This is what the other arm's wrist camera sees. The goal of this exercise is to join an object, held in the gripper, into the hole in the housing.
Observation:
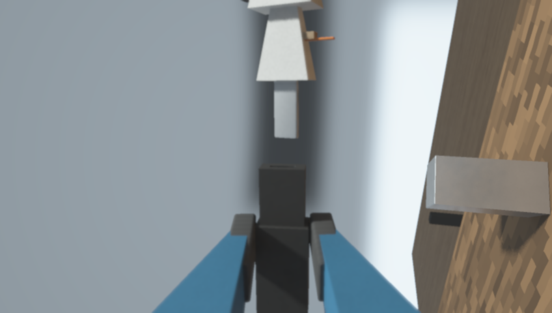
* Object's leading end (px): (286, 137)
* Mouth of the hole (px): (282, 166)
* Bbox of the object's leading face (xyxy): [274, 136, 298, 138]
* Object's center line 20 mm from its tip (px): (286, 77)
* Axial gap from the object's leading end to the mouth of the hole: 9.9 mm
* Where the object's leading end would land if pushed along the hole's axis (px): (286, 165)
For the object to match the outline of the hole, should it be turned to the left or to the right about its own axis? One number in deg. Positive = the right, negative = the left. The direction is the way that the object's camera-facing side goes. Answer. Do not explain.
18
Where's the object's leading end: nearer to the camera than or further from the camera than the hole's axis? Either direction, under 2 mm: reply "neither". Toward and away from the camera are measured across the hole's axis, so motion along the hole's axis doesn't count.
neither
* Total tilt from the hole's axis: 0°
